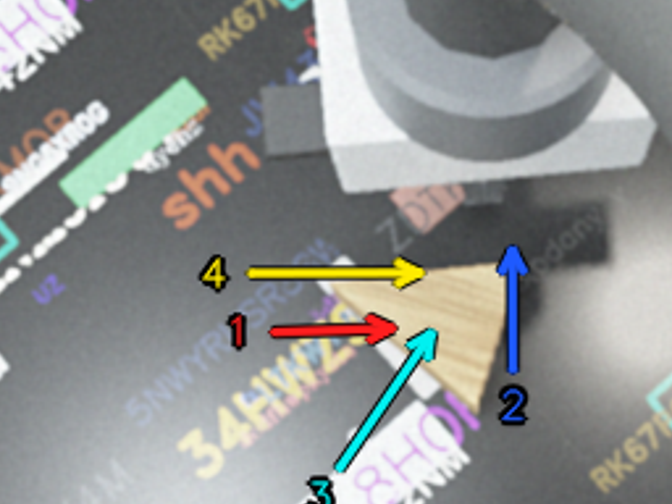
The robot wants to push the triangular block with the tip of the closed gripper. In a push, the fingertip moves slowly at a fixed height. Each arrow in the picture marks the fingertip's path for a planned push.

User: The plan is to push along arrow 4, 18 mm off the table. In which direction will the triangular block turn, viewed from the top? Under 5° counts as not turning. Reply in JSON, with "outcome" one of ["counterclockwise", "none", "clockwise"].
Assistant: {"outcome": "none"}
